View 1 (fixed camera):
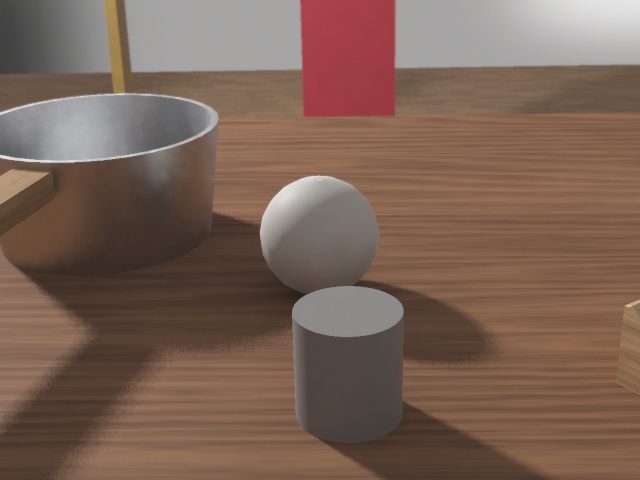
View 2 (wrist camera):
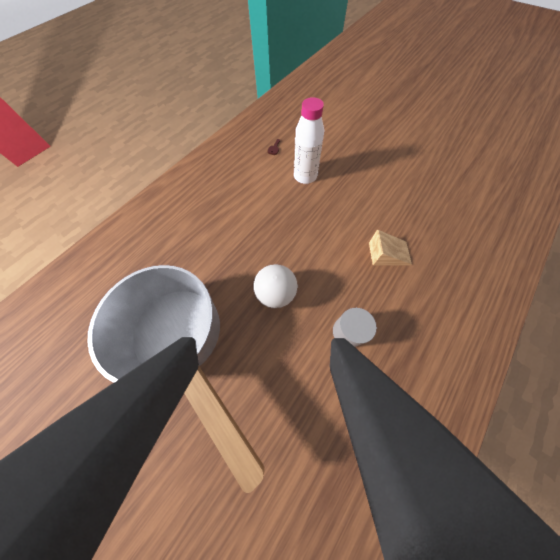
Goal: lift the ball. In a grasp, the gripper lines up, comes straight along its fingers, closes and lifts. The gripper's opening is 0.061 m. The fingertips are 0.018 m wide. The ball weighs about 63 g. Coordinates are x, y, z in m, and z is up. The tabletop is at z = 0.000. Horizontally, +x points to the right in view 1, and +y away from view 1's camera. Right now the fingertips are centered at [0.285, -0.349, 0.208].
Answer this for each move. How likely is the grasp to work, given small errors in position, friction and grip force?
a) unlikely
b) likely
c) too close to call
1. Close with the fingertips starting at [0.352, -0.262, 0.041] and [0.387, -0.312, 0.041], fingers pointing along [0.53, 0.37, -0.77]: b
